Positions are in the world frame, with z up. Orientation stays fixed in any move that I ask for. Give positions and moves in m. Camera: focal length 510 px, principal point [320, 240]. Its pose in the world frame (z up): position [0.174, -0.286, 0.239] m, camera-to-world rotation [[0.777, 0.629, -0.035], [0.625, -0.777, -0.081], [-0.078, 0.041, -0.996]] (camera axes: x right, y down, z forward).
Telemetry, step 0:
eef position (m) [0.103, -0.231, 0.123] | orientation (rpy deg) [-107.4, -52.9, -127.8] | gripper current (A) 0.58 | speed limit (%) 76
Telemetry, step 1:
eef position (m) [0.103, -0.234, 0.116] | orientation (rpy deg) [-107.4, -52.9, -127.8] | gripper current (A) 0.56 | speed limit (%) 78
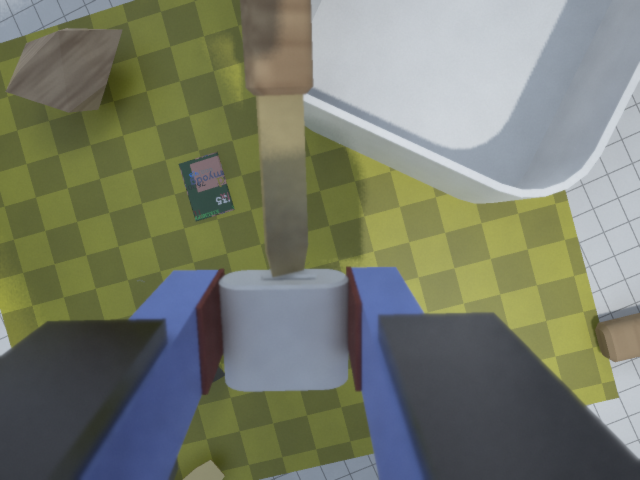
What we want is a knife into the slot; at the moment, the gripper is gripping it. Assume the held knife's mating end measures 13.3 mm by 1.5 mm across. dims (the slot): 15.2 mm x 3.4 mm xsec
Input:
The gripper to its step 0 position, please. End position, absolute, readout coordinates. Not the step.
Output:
[0.103, -0.231, 0.123]
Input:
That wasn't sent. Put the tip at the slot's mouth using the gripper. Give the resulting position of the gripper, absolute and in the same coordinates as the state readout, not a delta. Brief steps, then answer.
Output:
Now at [0.103, -0.234, 0.116]
Move by [0.001, -0.001, 0.000]
x: 0.103 + 0.001 = 0.104
y: -0.234 - 0.001 = -0.235
z: 0.116 + 0.000 = 0.116
So: [0.104, -0.235, 0.116]
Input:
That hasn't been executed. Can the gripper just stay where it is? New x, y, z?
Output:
[0.103, -0.234, 0.116]
